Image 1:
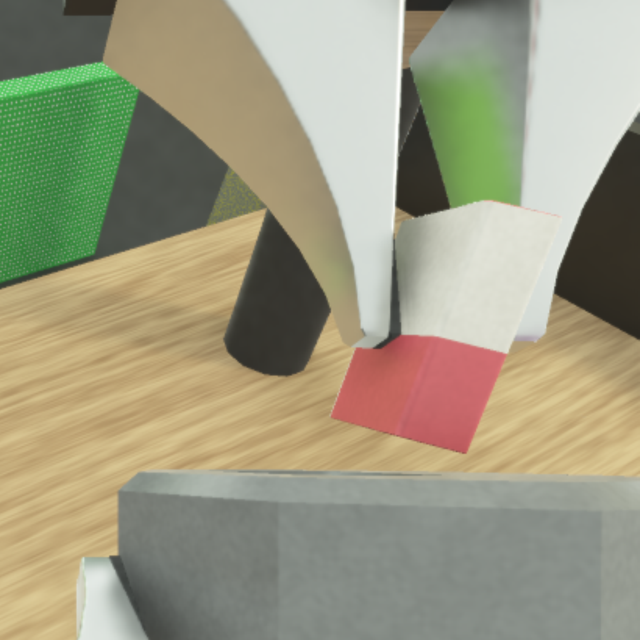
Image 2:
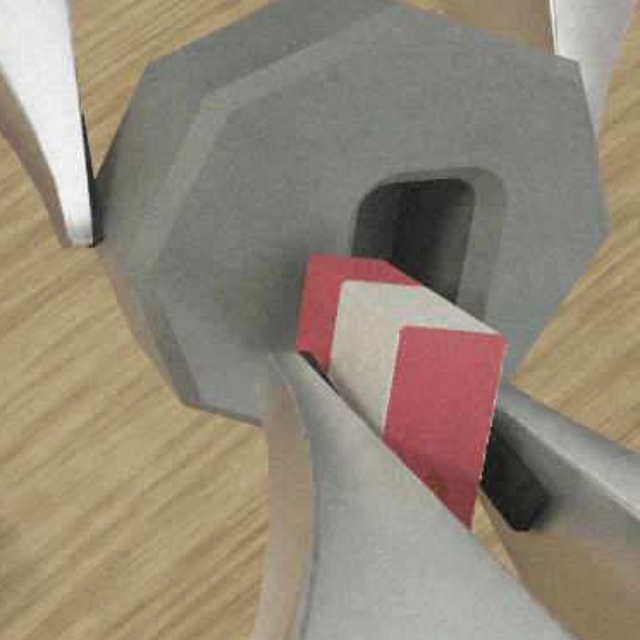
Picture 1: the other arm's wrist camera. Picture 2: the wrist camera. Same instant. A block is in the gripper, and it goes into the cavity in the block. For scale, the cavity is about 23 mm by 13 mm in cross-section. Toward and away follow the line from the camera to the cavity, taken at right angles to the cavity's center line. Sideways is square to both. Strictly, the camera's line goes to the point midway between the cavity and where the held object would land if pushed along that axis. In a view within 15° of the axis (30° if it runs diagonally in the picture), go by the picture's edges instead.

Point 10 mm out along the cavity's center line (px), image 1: (309,384)
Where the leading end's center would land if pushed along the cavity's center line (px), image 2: (313,315)
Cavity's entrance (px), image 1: (309,472)
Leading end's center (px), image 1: (391,434)
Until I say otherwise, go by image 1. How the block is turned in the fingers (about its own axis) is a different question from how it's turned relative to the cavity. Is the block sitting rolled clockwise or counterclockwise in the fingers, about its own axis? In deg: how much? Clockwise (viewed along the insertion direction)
Clockwise, 1°
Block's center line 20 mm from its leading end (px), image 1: (457,263)
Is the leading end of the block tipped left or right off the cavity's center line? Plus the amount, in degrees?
Left, 18°
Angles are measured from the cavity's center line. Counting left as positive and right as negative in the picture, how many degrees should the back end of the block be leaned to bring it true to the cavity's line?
18°
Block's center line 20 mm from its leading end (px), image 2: (410,407)
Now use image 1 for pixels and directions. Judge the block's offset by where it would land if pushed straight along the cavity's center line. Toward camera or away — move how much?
8 mm toward the camera.
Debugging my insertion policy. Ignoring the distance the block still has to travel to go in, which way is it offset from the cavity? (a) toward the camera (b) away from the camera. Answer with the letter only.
b
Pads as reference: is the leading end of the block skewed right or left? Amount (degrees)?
Left, 13°
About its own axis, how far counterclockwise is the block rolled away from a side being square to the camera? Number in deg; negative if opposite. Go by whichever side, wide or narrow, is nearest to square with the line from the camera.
26
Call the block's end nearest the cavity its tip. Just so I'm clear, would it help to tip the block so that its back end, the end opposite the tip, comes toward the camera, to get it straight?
No
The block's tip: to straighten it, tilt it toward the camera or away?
Toward, by 3°.
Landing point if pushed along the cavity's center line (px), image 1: (391,472)
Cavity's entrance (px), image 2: (416,282)
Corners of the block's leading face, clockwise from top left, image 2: (308,253), (388,260), (363,413), (287,404)
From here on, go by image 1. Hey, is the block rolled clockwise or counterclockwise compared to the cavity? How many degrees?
Clockwise, 5°
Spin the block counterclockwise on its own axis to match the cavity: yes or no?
Yes
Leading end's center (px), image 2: (336,334)
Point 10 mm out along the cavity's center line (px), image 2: (481,324)
